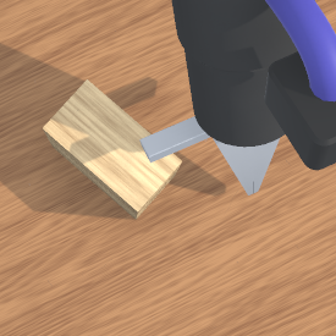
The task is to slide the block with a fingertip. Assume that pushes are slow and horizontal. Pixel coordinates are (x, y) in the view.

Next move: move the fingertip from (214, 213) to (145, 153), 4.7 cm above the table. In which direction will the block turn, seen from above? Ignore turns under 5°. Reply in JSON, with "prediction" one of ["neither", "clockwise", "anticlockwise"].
{"prediction": "anticlockwise"}
